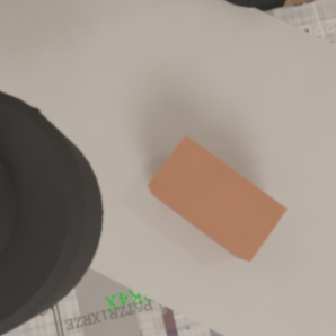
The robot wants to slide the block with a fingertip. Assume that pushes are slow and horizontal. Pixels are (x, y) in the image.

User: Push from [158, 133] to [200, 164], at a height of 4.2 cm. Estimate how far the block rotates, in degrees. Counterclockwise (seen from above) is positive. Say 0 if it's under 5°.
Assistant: -6
